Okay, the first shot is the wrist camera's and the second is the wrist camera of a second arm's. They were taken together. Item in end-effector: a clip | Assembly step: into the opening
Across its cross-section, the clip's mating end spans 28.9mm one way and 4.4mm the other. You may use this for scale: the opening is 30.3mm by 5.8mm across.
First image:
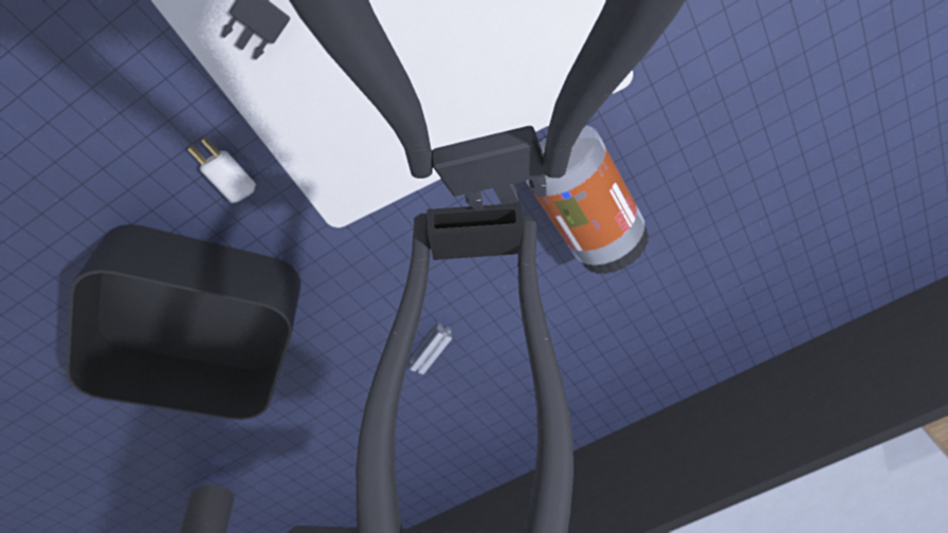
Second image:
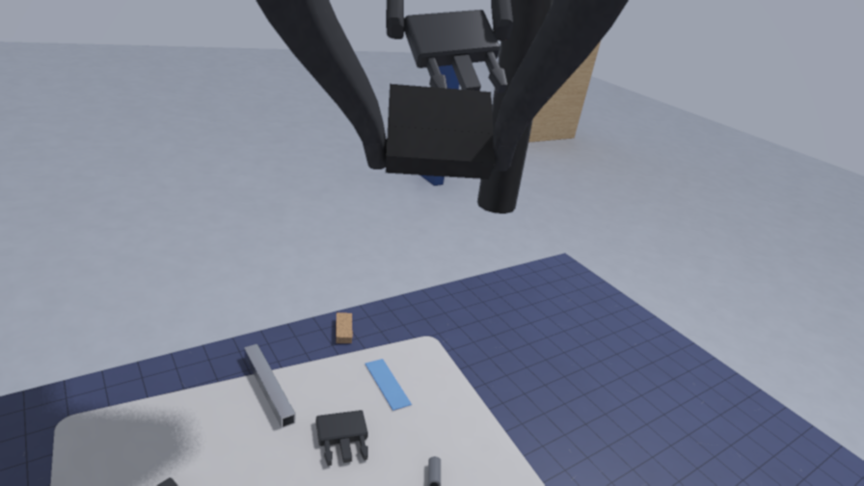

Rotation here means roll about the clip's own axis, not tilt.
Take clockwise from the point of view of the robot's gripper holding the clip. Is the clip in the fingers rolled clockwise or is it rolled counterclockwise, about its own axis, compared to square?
counterclockwise
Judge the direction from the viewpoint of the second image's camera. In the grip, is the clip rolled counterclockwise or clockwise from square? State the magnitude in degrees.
clockwise, 6.3 degrees
